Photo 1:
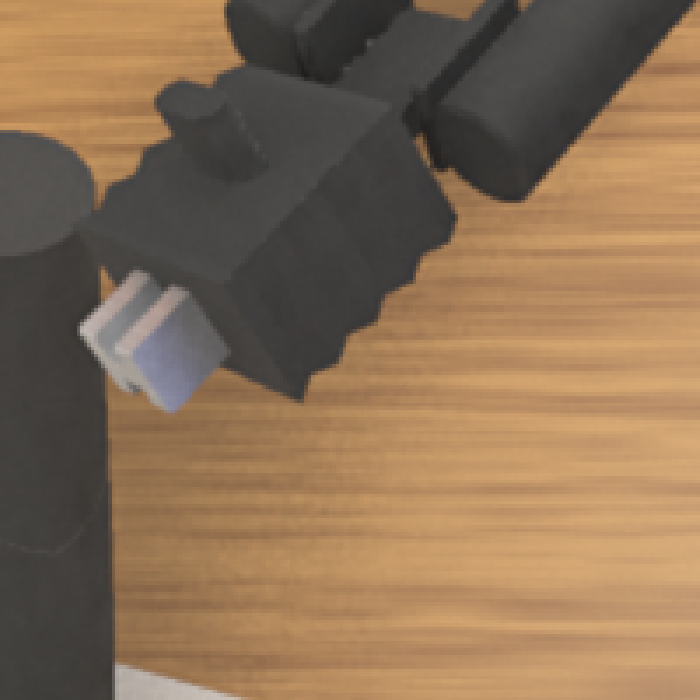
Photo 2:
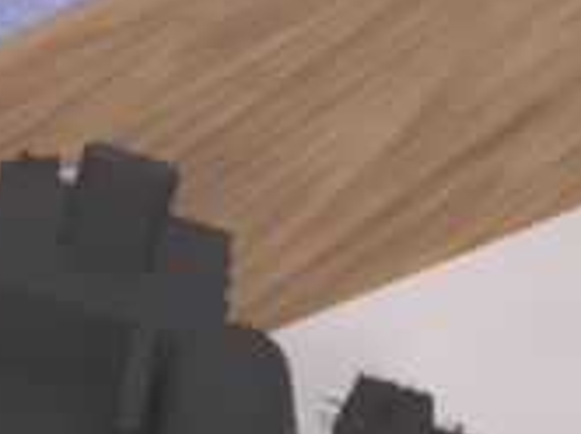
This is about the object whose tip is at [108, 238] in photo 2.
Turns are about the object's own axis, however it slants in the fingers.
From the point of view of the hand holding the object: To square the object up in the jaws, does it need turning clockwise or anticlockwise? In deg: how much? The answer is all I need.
20 degrees anticlockwise

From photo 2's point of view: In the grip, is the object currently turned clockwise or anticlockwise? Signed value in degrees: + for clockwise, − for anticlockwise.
20

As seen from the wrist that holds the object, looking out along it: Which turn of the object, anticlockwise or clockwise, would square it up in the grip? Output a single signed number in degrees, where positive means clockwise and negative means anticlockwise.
-20

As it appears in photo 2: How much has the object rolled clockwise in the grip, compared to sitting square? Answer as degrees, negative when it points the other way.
20

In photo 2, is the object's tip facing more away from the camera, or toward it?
Away
